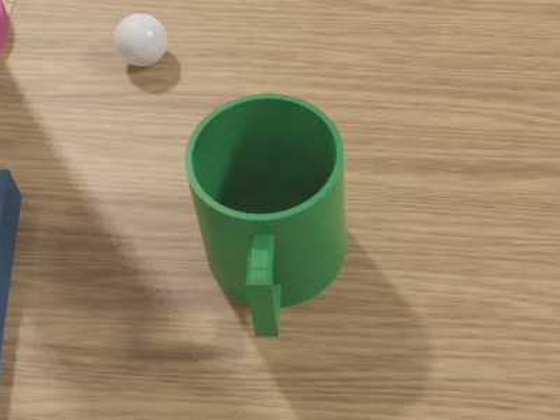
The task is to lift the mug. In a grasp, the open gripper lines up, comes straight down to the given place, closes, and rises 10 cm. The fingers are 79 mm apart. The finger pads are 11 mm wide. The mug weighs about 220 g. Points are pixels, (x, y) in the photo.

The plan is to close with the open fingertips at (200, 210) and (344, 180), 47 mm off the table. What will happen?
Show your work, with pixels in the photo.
Way in: a finger hits the mug at (189, 164).
Answer: A finger hits the mug on the way in.
